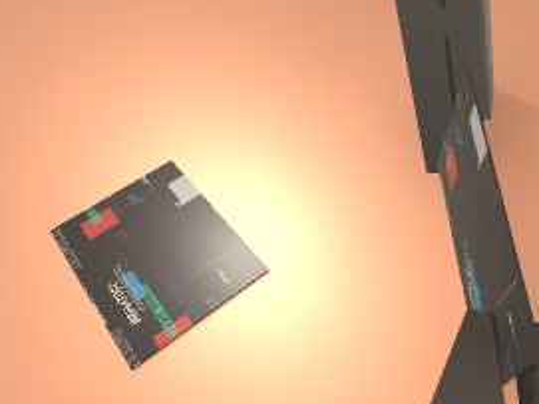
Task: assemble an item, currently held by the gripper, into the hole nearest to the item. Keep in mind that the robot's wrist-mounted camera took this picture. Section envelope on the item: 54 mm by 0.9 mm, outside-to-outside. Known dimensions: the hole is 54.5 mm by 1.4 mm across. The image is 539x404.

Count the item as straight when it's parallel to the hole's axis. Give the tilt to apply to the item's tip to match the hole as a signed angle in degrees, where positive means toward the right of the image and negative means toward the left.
+18°
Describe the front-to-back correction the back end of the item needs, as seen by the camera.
Leaning toward the camera
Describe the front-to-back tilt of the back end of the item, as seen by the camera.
Leaning away from the camera
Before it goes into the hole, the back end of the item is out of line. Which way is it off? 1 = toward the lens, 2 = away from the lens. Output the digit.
2
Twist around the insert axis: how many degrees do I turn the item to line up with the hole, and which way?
15°, counterclockwise
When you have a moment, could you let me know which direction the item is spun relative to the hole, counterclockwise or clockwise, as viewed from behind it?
Clockwise
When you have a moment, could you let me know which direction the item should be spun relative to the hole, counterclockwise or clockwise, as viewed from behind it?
Counterclockwise
